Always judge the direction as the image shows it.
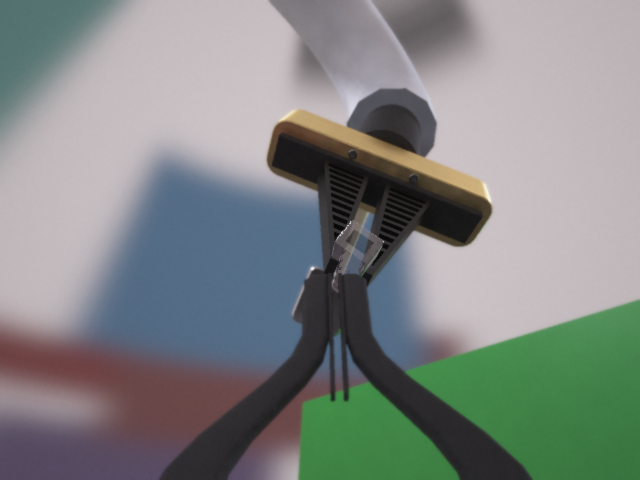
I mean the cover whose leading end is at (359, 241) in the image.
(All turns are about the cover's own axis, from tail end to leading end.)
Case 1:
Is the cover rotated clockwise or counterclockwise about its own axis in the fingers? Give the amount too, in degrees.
16° clockwise
